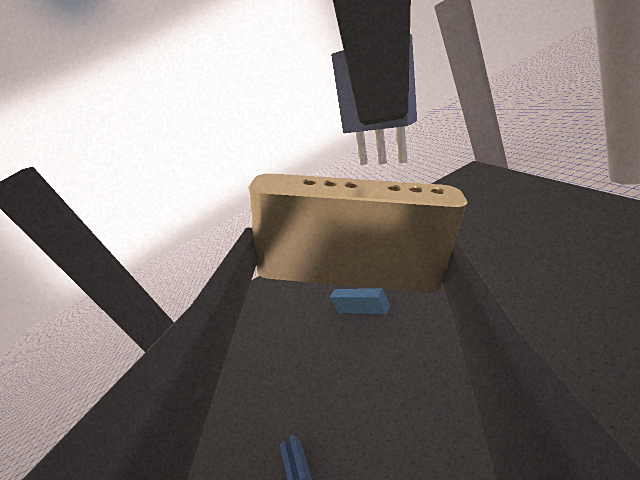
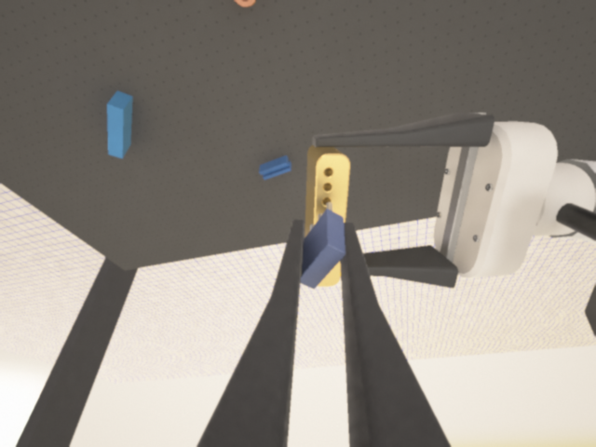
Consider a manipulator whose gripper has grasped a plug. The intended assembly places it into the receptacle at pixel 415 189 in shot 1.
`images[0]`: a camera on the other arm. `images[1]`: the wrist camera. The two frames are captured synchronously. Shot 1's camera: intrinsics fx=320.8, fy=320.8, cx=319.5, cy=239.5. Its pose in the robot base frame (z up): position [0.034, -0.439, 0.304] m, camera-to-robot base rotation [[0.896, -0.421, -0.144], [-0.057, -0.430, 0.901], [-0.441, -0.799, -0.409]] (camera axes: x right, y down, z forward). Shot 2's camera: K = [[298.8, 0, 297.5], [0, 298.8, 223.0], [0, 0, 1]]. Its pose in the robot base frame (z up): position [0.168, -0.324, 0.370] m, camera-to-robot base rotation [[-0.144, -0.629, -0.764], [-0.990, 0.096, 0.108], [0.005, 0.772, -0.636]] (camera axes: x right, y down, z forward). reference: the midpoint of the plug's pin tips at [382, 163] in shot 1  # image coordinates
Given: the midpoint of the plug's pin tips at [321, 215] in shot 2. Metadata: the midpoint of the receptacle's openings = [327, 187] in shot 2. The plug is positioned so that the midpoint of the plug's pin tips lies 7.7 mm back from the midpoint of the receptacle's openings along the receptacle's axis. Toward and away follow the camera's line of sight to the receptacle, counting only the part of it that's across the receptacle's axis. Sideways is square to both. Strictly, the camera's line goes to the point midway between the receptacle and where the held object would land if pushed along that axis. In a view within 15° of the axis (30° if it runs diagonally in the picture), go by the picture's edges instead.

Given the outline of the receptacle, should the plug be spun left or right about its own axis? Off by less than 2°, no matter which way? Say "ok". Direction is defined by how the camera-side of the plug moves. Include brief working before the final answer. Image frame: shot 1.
Across its leading end, its midline runs from [360, 164] to [406, 162]
Matched to the receptacle, that would run from [357, 167] to [408, 159]
So it's rolled about 28° left
=> right

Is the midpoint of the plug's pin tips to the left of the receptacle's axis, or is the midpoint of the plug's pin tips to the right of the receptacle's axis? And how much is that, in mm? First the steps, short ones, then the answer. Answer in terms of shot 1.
Leading end at [382, 163], receptacle at [415, 189]
Gap along the axis ≈ 7.7 mm
Pushed straight in, it lands at [379, 182]
Its miss has a component of 36.4 px left
Scale that way ≈ 2.67 px/mm
Offset = 36.4 / 2.67 = 13.6 mm
=> 13.6 mm left

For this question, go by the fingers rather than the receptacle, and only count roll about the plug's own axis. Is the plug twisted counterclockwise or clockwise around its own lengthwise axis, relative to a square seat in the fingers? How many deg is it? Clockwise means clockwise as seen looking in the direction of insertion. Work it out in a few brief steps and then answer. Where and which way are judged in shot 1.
Across its leading end, its midline runs from [360, 164] to [406, 162]
Square in the fingers, that would run from [357, 167] to [408, 159]
So it's rolled about 28° clockwise
=> 28° clockwise

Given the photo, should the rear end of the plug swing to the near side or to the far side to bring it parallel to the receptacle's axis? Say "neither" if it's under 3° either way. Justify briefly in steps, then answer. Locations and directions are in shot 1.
Leading end at [382, 163]
10 mm back along its center line: [379, 136]
If it were straight, that would be at [386, 136]
The difference has a component of 0.8 px to the far side
At about 0.8 px/mm, that's 0.8 / 0.8 = 1.0 mm
Its rear end leans asin(1.0 / 10) = 6° that way, so its leading end points to the near side
=> near side

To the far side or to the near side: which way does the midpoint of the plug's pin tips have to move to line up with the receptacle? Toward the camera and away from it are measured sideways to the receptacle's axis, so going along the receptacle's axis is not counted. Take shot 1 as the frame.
near side

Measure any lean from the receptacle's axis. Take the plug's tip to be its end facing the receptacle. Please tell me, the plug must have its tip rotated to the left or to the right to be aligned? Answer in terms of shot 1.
To the left.

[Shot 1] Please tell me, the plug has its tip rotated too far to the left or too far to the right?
Too far to the right.
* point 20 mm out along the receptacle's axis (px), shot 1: [427, 135]
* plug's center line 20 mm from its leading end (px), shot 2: [320, 239]
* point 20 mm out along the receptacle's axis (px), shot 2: [335, 198]
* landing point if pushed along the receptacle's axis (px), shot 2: [318, 210]

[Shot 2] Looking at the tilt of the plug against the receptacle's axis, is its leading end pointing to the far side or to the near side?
near side

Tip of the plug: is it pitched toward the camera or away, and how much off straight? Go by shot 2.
Toward, 7°
